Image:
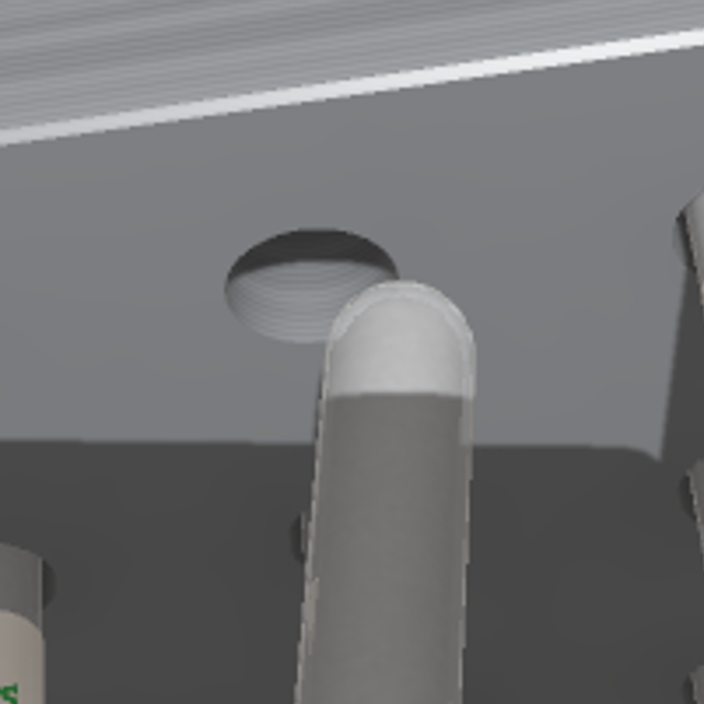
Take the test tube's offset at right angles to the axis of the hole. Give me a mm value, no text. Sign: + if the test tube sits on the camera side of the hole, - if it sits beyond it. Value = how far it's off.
5

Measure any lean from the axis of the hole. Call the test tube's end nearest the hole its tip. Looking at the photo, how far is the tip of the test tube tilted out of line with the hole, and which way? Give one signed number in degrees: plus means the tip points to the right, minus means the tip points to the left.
7.9°

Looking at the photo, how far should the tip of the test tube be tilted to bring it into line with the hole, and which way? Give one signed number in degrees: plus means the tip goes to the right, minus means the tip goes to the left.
-7.9°

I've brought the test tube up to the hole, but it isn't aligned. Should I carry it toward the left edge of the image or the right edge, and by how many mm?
The left edge, 5 mm

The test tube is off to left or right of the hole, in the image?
Right

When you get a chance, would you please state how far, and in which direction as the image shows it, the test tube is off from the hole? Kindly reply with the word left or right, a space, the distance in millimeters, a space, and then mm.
right 5 mm
